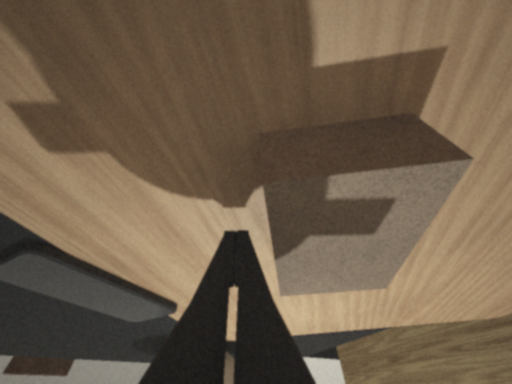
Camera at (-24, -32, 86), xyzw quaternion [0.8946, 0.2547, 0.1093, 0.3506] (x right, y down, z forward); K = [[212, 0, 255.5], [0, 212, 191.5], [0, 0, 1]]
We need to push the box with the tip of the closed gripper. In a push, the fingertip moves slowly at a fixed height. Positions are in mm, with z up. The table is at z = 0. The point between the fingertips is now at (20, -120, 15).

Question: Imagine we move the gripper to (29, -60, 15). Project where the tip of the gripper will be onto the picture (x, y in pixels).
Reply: (325, 165)

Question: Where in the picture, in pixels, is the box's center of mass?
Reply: (332, 223)

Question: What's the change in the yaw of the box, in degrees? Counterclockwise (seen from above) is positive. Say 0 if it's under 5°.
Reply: -34
